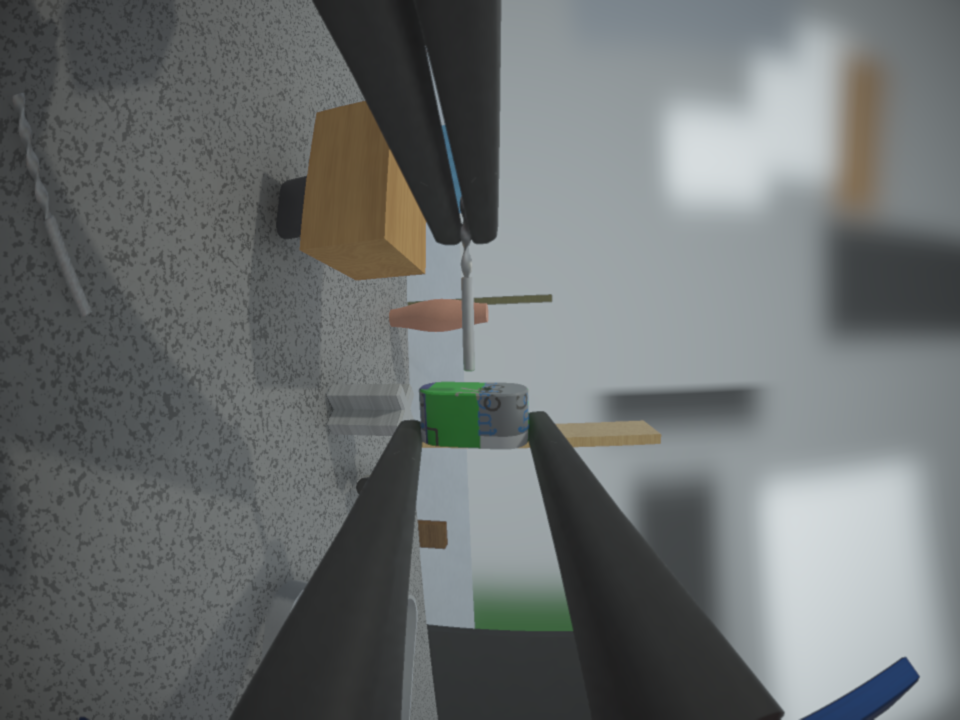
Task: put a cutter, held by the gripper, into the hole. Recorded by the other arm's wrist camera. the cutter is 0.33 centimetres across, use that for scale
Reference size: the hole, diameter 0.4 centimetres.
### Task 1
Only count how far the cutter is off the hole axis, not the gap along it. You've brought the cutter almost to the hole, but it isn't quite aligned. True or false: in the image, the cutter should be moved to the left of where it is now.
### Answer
False
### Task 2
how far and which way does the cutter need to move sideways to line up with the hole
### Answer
4.2 mm right
